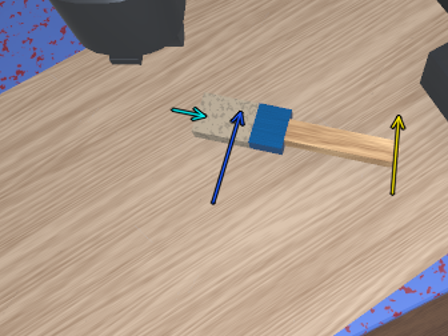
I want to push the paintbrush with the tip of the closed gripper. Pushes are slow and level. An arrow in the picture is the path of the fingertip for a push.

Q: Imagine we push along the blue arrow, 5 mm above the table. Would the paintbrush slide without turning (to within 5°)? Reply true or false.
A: false
